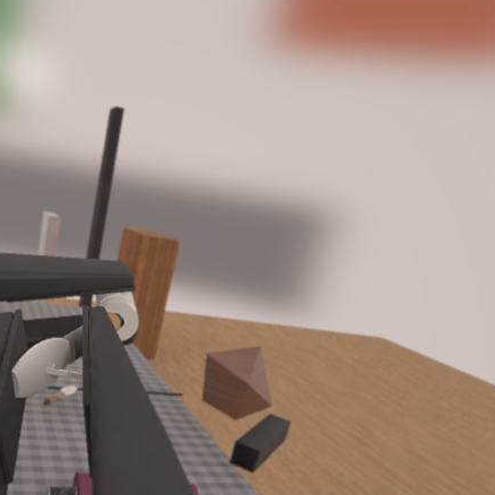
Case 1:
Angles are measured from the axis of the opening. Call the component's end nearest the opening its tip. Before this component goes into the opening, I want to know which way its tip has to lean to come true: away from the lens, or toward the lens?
Toward the lens
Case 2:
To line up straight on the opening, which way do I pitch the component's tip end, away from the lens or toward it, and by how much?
Toward the lens, 8°
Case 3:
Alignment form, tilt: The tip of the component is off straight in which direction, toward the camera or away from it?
The tip is off straight by 8° away from the camera.
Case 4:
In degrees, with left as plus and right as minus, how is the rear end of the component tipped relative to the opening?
+28°
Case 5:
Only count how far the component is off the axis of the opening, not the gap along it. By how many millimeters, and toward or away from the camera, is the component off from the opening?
4 mm toward the camera.
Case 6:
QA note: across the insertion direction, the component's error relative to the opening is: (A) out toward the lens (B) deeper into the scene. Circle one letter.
A
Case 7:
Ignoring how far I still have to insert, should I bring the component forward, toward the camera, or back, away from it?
I should bring it back.
